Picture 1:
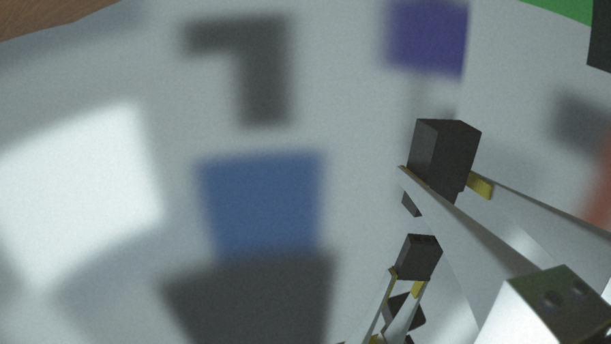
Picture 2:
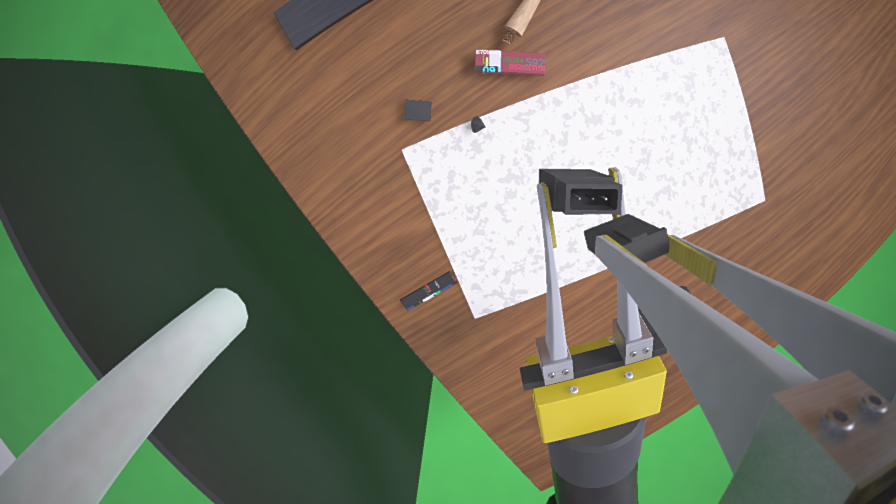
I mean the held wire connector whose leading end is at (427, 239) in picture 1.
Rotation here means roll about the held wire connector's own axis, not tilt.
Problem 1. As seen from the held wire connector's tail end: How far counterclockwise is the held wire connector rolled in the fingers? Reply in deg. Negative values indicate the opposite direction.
+18.8
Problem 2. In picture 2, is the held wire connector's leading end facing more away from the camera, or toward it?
Away
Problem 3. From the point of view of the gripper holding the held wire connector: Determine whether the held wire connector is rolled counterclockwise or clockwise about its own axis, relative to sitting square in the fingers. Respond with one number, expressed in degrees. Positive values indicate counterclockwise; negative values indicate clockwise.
+18.8
